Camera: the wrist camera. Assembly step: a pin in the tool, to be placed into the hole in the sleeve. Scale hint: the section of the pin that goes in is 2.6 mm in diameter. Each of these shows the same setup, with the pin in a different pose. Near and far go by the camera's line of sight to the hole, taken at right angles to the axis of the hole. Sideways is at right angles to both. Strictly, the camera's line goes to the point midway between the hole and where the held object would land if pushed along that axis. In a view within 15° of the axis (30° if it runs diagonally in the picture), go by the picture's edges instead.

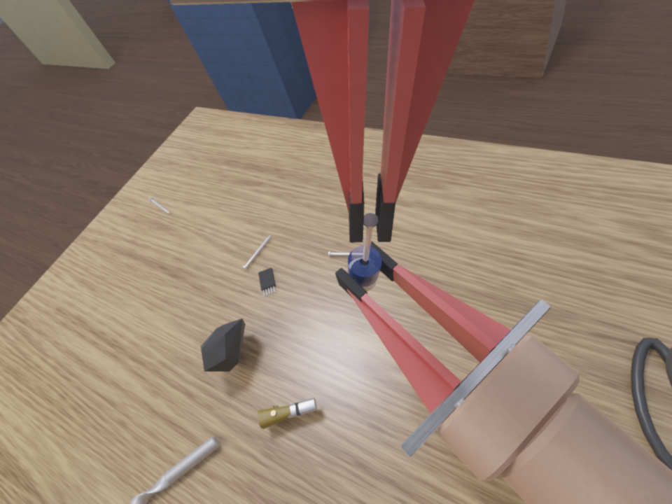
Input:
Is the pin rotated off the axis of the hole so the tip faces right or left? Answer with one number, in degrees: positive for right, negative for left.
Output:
0
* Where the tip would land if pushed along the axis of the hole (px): (363, 272)
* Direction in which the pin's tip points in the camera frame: [0.02, 0.37, 0.93]

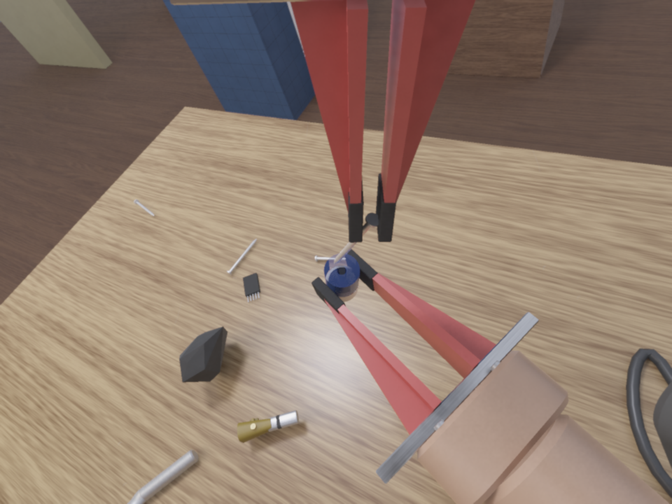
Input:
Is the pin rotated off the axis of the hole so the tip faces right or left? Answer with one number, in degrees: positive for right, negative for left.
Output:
-21
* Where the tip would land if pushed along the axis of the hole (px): (334, 270)
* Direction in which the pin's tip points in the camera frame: [-0.34, 0.40, 0.85]

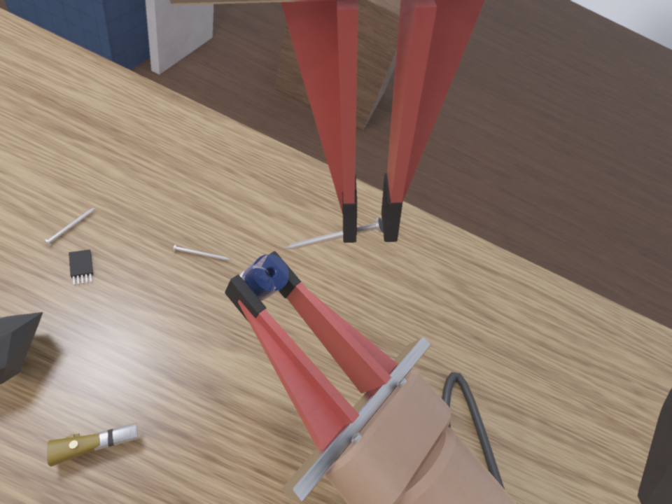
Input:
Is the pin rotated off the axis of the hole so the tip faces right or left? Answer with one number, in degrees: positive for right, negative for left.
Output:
-32
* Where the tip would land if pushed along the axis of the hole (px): (271, 260)
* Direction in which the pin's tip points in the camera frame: [-0.89, 0.20, 0.41]

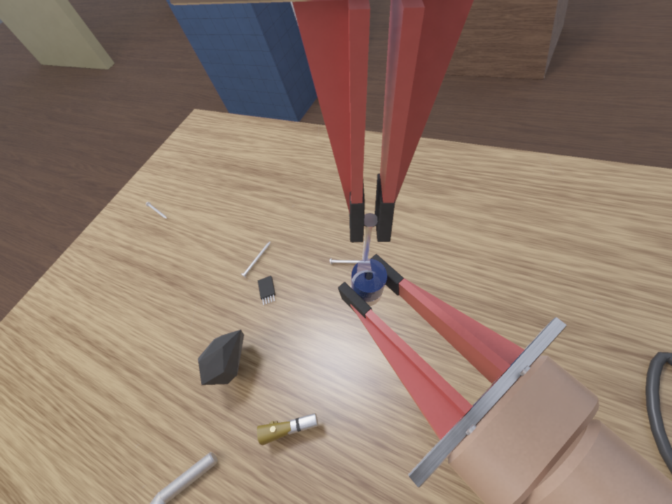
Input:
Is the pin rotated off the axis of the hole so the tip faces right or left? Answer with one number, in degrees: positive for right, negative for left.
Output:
0
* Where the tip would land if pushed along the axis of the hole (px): (363, 268)
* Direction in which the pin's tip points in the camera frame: [0.02, 0.37, 0.93]

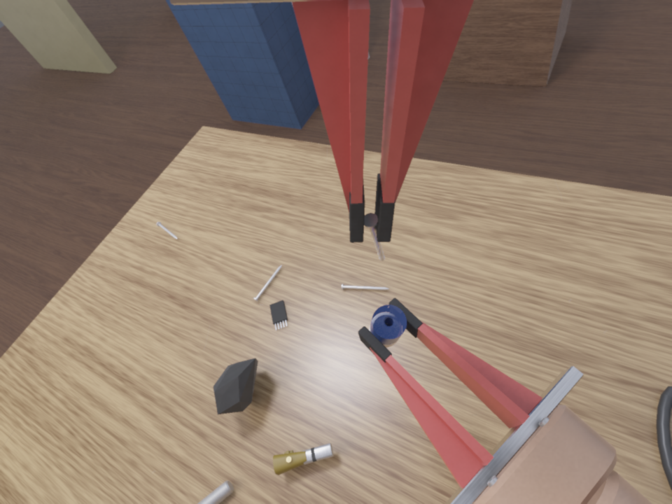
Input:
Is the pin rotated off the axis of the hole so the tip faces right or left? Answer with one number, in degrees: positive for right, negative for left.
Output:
+10
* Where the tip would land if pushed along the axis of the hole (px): (379, 277)
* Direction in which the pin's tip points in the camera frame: [0.22, 0.37, 0.90]

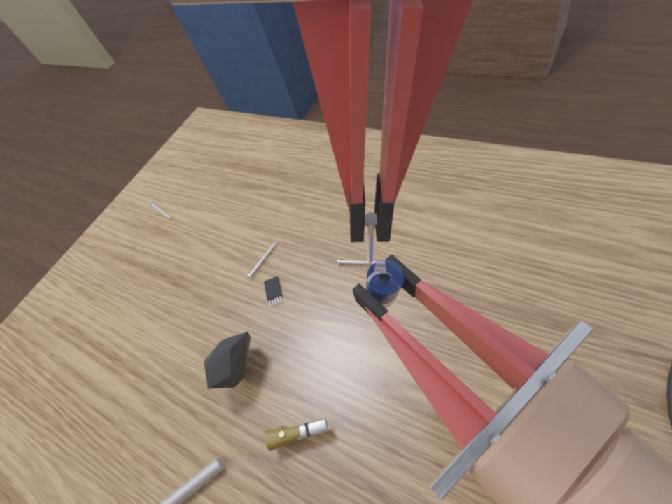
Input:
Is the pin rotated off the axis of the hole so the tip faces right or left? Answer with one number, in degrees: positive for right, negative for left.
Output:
+3
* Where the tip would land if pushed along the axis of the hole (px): (369, 265)
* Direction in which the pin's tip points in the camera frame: [0.07, 0.40, 0.91]
